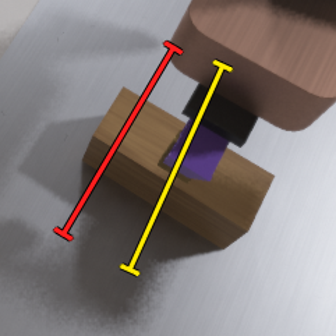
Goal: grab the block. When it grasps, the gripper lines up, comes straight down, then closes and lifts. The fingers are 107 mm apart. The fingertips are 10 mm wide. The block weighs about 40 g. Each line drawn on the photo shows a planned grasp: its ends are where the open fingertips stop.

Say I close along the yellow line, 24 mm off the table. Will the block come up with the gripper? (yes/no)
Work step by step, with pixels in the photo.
Open fingertips: [129, 269] and [222, 65]
Way in: clear.
The fingers overlap it by 9 mm from their tips.
Width at the pads: 28 mm
Once gripped, the pads press on it head-on.
Weight: about 40 g
Center of mass: [173, 167], 1 mm horizontally from the middle of where it's gripped
The pads can hold that.
Answer: yes
